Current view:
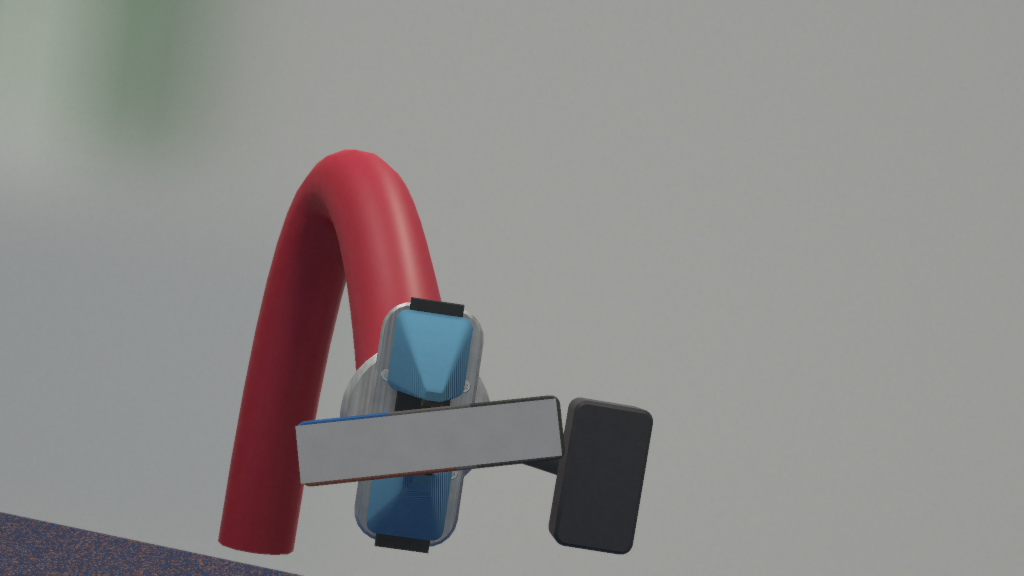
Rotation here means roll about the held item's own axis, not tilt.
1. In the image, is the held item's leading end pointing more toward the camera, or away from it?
toward

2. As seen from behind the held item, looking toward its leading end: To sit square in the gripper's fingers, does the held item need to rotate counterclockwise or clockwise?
counterclockwise
